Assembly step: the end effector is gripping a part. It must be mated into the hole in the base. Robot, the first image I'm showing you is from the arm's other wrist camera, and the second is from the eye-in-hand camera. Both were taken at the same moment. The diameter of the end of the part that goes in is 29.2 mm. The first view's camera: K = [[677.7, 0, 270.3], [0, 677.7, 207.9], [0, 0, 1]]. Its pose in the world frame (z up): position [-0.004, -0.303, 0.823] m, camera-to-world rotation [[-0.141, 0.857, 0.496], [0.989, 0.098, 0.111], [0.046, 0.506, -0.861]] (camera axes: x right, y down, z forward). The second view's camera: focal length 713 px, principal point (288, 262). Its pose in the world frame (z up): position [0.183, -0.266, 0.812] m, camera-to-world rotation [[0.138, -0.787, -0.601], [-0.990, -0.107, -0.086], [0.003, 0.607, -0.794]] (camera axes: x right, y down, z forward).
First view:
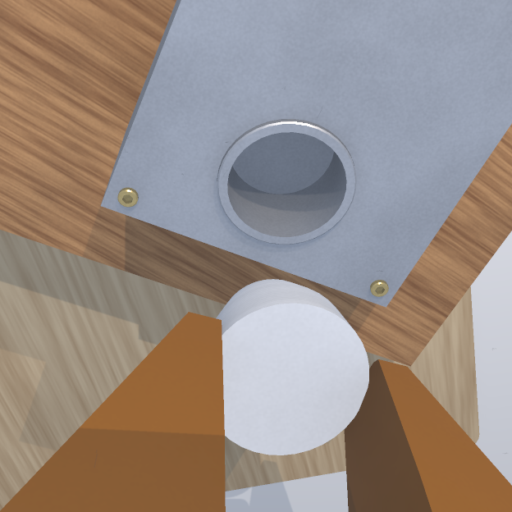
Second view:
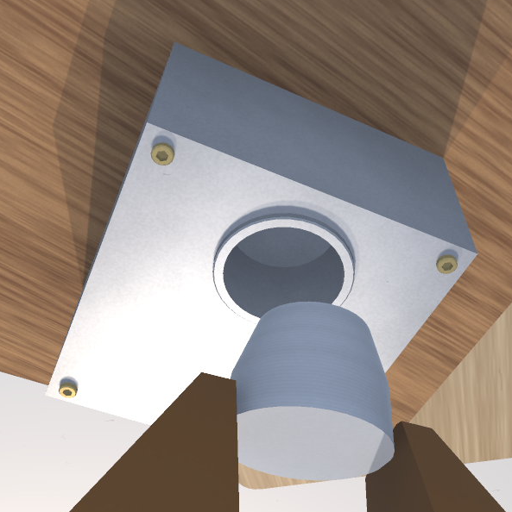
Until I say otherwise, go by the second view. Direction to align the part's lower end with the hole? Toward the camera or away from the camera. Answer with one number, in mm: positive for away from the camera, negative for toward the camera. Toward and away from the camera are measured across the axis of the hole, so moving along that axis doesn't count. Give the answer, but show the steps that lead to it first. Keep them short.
The second view: leading end at (313, 333), hole at (283, 276)
The first view: leading end at (270, 327), hole at (287, 187)
Let g be the gap along the axis, d the offset away from the second view's camera, and s the offset to the right in the second view
s ≈ 6.2 mm
In the second view it looks 11.0 mm out along the axis: 0.62 g + 0.78 d - 0.02 s = 11.0
In the first view it looks 29.3 mm out along the axis: 0.48 g - 0.87 d - 0.1 s = 29.3
Solving: g = 36.1 mm, d = -14.5 mm
=> 14.5
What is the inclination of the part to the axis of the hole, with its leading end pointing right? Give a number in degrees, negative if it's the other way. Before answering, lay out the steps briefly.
Leading end at (313, 333)
20 mm back along its center line: (306, 429)
If it were straight, that would be at (317, 413)
The difference has a component of 11.0 px left
At about 5.75 px/mm, that's 11.0 / 5.75 = 1.9 mm
Its rear end leans asin(1.9 / 20) = 5° that way, so its leading end points right
=> 5
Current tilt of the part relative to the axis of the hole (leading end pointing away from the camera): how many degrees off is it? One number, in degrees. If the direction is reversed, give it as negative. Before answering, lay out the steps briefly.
Leading end at (313, 333)
20 mm back along its center line: (306, 429)
If it were straight, that would be at (317, 413)
The difference has a component of 19.2 px away from the camera
At about 3.78 px/mm, that's 19.2 / 3.78 = 5.1 mm
Its rear end leans asin(5.1 / 20) = 15° that way, so its leading end points toward the camera
=> -15
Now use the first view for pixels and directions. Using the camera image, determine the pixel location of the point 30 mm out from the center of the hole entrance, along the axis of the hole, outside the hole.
(296, 254)
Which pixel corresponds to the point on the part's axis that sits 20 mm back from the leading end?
(284, 373)
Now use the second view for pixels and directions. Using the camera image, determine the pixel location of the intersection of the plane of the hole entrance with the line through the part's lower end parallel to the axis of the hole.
(308, 228)
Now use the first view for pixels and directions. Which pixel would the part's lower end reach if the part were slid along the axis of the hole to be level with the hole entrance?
(263, 236)
